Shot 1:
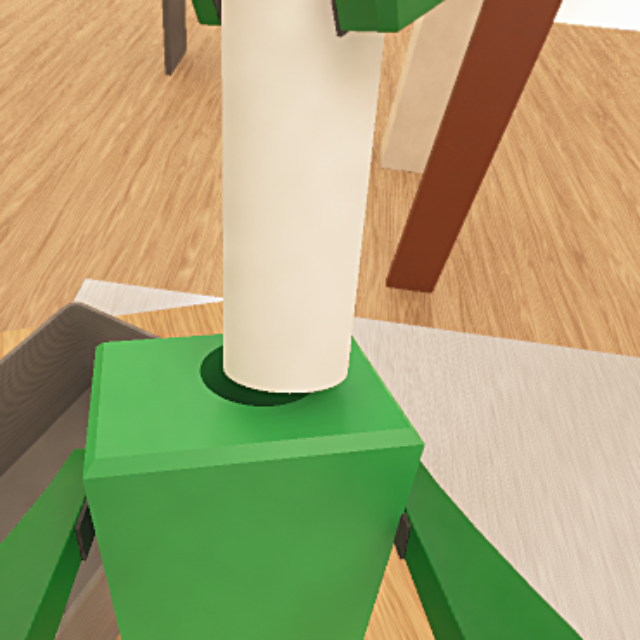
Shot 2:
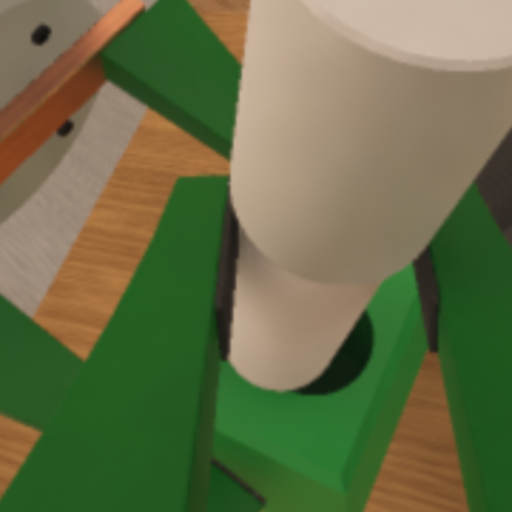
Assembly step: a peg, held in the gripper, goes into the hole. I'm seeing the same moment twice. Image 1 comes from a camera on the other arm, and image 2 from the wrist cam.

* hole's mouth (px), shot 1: (260, 369)
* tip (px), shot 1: (284, 367)
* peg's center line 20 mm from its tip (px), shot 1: (291, 242)
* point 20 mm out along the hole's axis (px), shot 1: (265, 261)
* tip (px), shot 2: (279, 330)
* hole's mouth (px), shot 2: (314, 335)
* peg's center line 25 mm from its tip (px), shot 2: (296, 287)
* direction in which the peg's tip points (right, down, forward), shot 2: [-0.11, 0.50, 0.86]
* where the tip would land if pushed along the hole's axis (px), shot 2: (280, 338)
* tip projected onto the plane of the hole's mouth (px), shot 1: (283, 385)

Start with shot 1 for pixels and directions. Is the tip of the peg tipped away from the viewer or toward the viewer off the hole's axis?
toward

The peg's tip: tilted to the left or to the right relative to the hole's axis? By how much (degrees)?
1° right

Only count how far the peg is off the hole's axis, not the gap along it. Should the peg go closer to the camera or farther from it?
Farther

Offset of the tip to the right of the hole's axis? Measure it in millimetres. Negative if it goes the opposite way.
+4.2

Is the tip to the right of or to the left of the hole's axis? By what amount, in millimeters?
4.2 mm right

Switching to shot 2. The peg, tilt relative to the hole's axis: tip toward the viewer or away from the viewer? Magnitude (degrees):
7° away

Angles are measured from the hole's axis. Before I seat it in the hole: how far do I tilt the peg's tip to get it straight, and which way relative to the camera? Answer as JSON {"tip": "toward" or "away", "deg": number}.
{"tip": "toward", "deg": 7}
